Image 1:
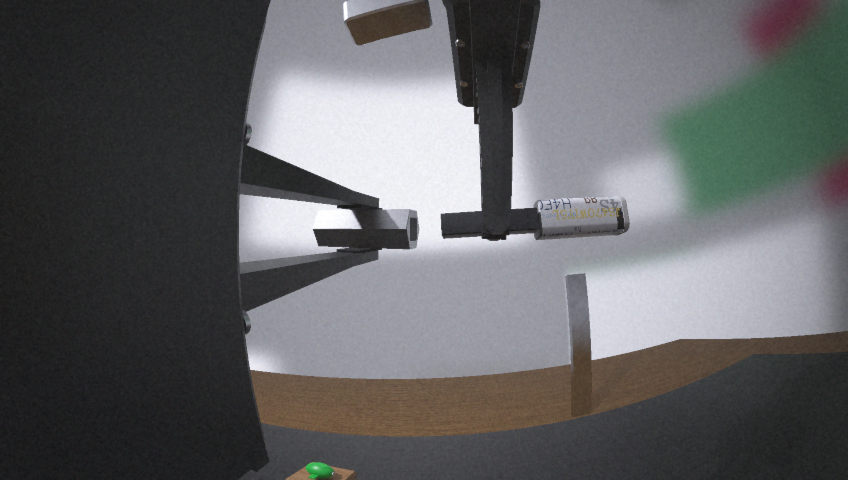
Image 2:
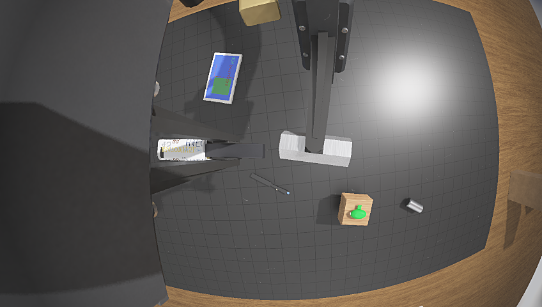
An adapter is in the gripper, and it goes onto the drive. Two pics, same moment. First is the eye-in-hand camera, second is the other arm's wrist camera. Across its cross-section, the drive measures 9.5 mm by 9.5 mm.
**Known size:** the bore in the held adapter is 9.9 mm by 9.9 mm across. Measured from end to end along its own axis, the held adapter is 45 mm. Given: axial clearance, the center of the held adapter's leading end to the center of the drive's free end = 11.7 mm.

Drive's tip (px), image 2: [263, 151]
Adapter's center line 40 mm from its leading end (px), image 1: [332, 228]
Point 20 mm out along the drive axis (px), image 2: [294, 151]
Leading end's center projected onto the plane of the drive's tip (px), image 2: [264, 144]
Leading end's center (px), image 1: [413, 229]
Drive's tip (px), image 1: [442, 226]
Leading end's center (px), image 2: [281, 144]

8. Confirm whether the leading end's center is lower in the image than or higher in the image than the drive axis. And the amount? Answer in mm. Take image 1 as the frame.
Lower, 0.4 mm

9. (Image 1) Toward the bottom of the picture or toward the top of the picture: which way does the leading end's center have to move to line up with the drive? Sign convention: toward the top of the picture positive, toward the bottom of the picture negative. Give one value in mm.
0.4

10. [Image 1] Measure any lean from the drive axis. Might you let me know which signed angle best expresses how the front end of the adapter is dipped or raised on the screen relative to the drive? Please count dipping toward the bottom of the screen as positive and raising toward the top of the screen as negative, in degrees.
+4°
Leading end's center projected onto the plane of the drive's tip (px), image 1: [441, 227]

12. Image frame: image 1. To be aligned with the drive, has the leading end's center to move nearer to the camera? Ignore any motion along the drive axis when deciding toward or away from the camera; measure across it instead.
No

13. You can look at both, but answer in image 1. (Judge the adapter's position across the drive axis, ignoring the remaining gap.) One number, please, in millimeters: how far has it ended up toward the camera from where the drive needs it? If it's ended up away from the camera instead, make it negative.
+5.0 mm
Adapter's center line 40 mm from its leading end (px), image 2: [342, 151]

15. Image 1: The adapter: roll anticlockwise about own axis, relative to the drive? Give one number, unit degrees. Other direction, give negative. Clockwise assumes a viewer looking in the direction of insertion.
-11
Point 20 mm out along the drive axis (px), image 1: [397, 229]

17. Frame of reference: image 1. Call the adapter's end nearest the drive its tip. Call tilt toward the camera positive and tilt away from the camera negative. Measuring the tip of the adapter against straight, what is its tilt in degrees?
+7°

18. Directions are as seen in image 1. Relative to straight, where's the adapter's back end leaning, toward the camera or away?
It's leaning away from the camera.
